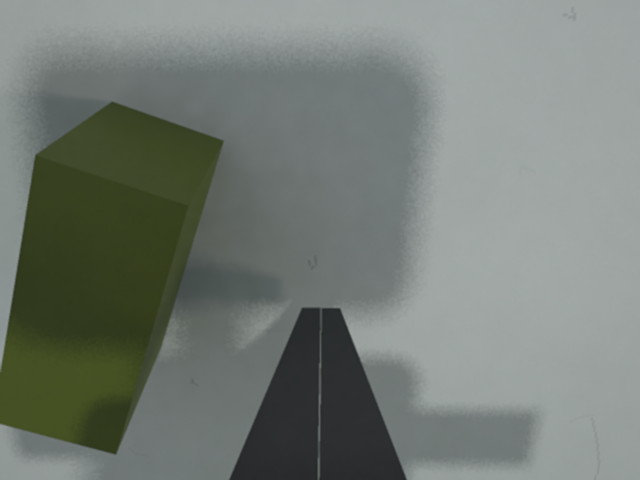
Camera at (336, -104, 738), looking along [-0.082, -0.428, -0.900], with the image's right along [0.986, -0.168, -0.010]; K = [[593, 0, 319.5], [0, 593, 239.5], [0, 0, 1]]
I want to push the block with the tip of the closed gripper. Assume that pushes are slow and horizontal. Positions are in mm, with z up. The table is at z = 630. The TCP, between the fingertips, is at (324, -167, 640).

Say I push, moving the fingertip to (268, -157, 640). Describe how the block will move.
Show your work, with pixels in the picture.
The push goes from (320, 318) to (27, 314).
In the picture, it goes mostly left.
The center of mass is at (114, 273). Projected to the push's height, it's at (124, 257).
The push's line passes below the center of mass.
Pushing left, below the center of mass, turns it clockwise.
Answer: It slides, and turns clockwise by about 55° (seen from above).

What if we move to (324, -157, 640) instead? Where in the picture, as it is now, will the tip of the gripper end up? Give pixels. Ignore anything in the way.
(311, 270)

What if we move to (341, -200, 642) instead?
(420, 438)

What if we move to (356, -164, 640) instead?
(482, 279)

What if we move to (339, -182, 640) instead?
(403, 368)

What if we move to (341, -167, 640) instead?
(407, 306)
